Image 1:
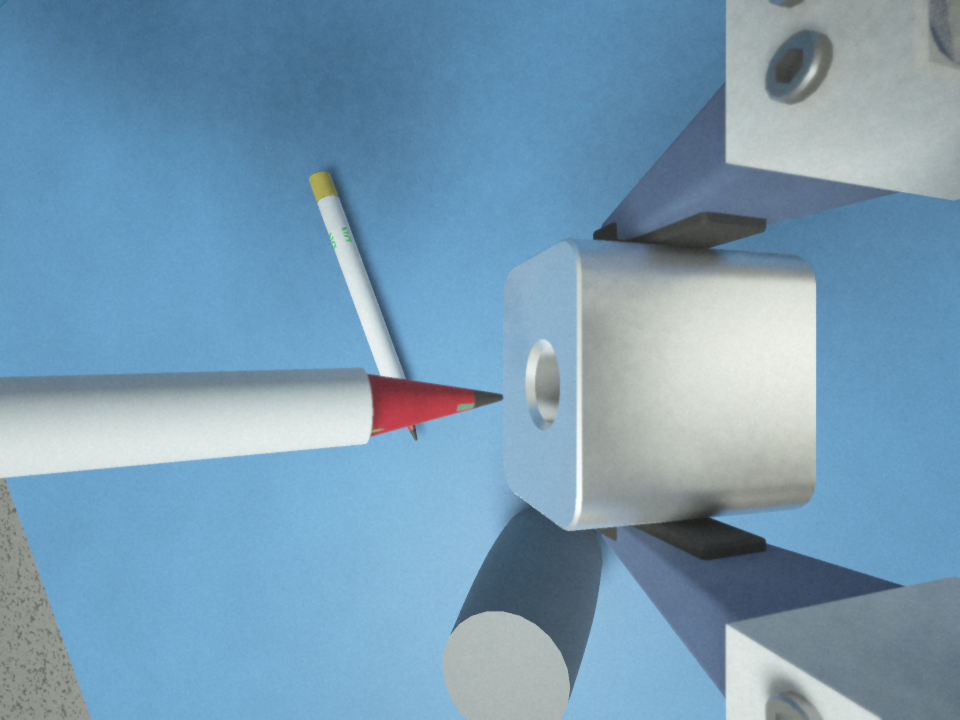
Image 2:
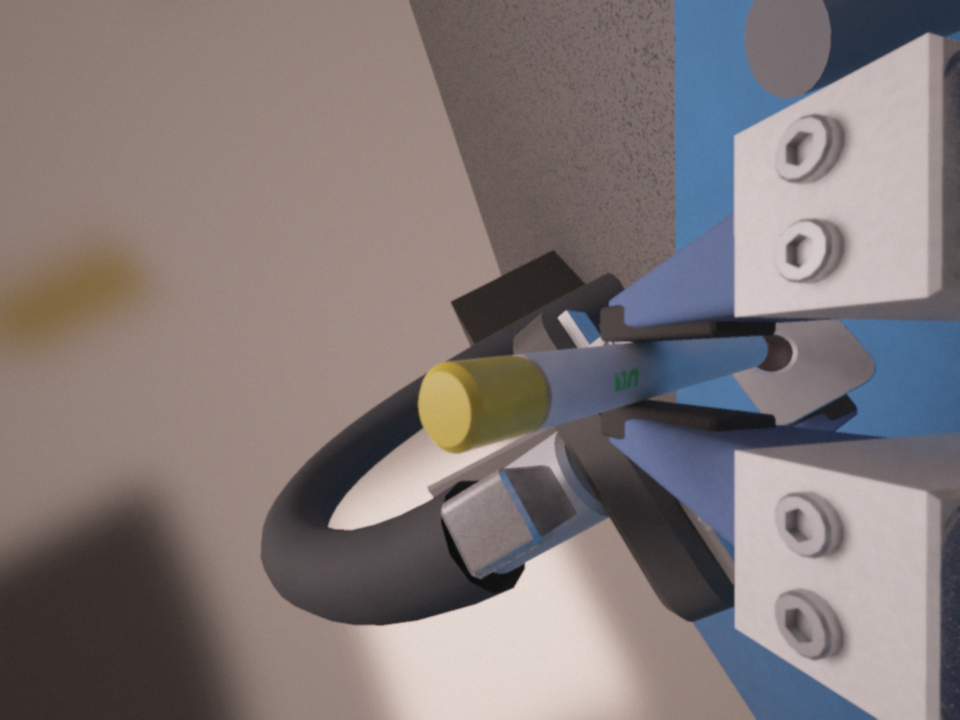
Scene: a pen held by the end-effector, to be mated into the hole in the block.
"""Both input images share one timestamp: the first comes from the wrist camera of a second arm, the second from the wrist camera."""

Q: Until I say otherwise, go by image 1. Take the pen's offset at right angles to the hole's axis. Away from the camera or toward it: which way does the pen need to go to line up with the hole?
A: toward
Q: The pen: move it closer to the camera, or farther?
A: Closer
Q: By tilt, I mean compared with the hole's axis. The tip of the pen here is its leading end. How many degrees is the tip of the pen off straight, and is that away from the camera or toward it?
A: 11.0°, away from the camera
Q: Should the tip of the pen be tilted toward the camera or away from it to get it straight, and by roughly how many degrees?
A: Toward the camera, 11.0°
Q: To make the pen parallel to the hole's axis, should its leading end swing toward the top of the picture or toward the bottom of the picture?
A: Down
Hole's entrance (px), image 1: (541, 384)
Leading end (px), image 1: (501, 397)
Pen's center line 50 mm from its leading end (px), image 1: (113, 420)
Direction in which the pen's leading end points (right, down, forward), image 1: [0.89, -0.03, 0.45]
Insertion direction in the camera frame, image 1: [0.96, 0.00, 0.27]
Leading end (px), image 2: (767, 345)
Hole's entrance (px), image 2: (770, 352)
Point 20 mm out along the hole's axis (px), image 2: (765, 350)
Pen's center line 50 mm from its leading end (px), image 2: (710, 356)
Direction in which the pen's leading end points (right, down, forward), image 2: [0.68, -0.08, 0.73]
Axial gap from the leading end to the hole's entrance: 6 mm
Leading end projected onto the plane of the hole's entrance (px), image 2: (769, 346)
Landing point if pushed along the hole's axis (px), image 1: (539, 396)
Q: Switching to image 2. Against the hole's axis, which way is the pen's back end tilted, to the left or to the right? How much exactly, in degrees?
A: Left, 10.0°
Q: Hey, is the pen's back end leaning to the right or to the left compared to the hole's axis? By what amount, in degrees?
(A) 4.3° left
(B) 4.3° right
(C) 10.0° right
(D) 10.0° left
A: D
